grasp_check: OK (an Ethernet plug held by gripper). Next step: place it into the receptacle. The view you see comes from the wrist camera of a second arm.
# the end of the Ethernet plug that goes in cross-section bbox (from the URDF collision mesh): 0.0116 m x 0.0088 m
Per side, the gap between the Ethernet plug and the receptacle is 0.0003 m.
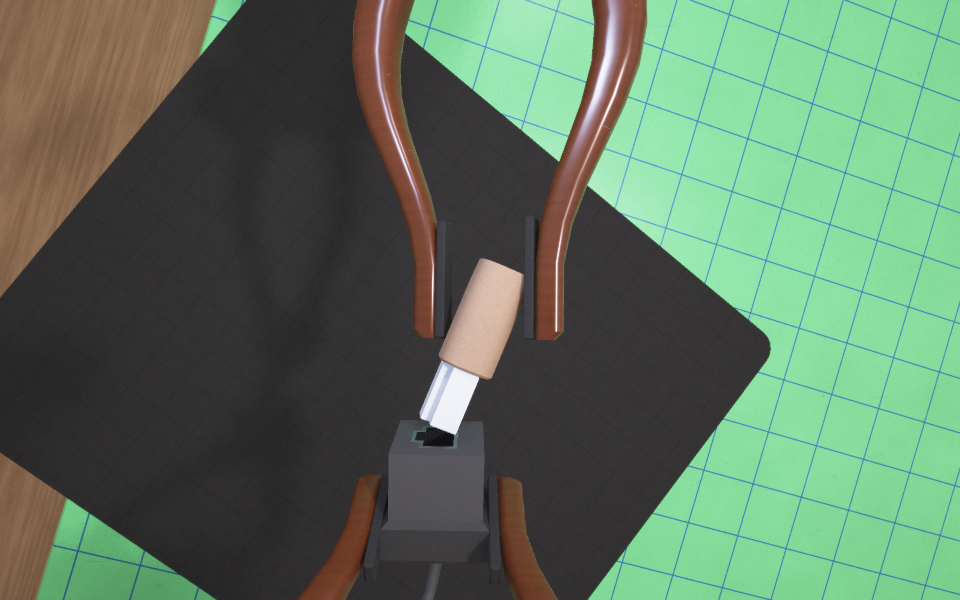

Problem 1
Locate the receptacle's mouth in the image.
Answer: (439, 436)
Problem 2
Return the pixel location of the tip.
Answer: (440, 424)
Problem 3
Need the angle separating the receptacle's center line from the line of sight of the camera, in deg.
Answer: 68.3
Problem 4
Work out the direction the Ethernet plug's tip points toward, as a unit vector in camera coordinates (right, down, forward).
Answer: [-0.39, 0.92, -0.02]
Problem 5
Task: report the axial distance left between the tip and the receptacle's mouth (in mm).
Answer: 3
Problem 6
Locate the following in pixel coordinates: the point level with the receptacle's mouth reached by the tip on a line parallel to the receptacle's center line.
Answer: (440, 437)
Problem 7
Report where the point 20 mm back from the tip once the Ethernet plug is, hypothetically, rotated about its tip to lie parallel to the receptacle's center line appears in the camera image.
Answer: (441, 344)
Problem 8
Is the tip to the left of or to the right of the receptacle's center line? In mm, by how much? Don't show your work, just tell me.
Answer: 0 mm
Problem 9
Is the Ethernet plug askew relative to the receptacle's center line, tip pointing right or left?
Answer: Left
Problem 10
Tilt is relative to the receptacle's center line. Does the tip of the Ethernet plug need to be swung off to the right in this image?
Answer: Yes.
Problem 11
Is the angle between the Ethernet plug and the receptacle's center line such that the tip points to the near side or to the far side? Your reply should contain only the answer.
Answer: Near side
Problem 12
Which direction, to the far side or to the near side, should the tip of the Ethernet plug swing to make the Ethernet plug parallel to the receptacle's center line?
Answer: Far side
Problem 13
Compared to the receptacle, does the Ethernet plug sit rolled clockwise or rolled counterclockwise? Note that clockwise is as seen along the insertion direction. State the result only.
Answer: Counterclockwise
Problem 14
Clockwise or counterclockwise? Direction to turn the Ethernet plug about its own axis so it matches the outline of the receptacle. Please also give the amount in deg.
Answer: 7.5° clockwise
